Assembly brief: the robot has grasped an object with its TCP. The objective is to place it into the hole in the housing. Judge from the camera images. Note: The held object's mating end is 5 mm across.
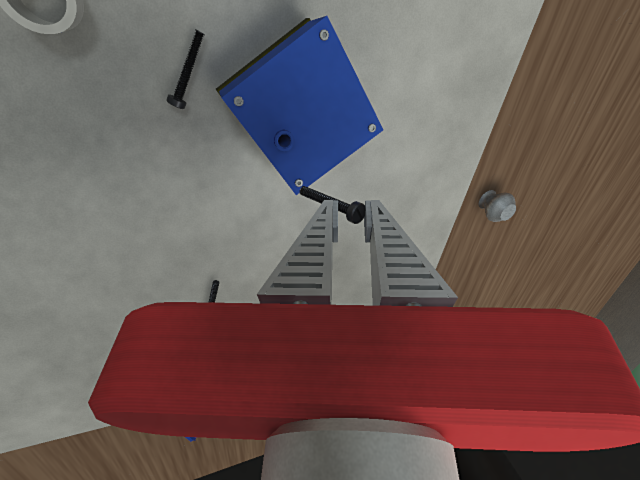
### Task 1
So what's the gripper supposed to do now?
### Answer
Swing the object's back end 25° left, pivoting on its tip. Shift the object 5.0 mm left and 21.3 mm up in the image. Then guide it straight in.
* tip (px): (302, 190)
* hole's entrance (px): (284, 141)
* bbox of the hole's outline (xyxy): [278, 134, 291, 147]
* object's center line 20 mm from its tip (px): (330, 202)
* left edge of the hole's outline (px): (278, 141)
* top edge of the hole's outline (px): (284, 134)
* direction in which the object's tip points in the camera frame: [-0.67, -0.36, 0.65]
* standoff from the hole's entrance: 15.9 mm
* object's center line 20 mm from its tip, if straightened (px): (313, 205)
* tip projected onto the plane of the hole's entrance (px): (295, 180)
